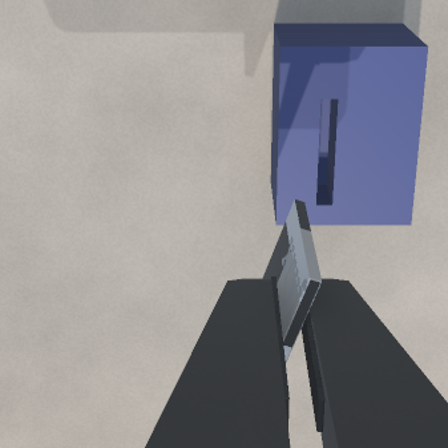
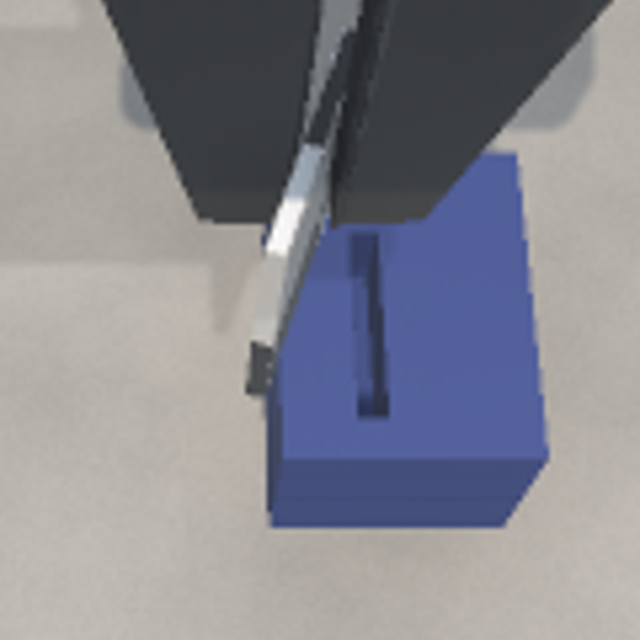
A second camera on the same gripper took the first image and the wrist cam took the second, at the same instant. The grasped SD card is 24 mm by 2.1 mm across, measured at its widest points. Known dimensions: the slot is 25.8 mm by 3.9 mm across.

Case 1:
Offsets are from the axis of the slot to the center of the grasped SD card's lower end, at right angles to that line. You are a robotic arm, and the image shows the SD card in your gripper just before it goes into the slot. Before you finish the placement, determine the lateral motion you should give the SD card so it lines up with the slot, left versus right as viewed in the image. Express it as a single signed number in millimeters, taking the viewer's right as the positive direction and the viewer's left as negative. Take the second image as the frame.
+9.5 mm

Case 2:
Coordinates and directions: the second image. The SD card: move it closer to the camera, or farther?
Farther

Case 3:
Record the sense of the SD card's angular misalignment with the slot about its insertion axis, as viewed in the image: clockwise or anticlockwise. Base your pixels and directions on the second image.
clockwise

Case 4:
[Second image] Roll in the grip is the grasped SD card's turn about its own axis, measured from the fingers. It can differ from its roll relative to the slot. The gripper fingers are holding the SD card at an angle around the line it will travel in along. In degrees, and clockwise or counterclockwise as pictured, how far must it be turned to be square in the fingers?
19 degrees, counterclockwise
